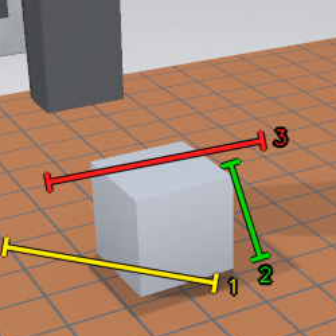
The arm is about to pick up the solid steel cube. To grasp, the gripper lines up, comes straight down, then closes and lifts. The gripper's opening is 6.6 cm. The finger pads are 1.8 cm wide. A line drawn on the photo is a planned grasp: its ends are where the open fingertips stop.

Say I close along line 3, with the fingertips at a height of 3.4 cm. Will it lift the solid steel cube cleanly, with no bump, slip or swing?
No.
